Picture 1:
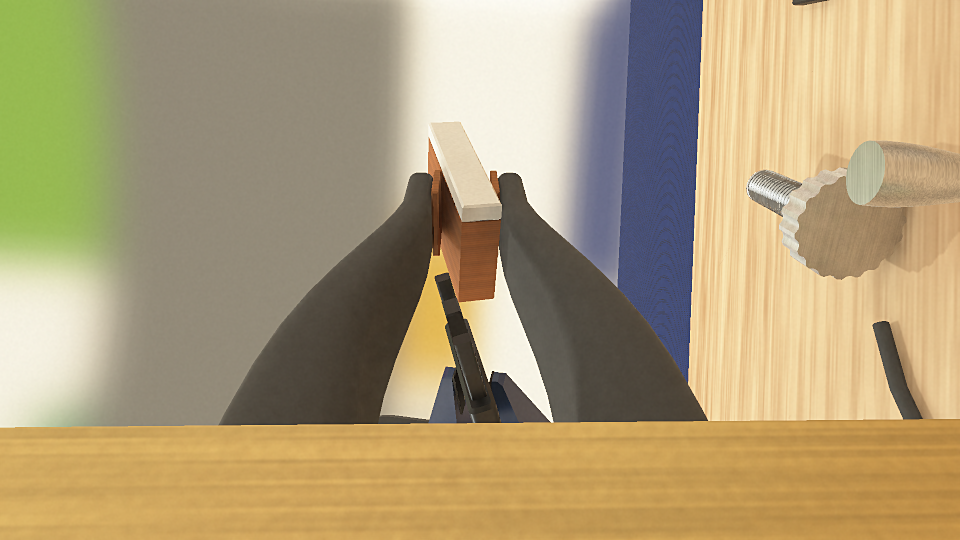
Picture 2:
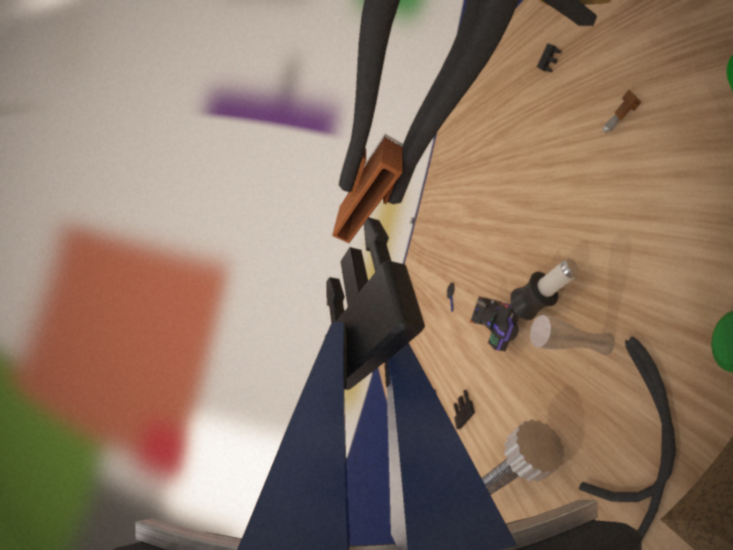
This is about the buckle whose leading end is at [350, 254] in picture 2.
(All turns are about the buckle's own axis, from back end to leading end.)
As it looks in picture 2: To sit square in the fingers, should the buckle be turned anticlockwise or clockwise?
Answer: Anticlockwise
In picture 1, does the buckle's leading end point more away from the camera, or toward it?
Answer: Toward
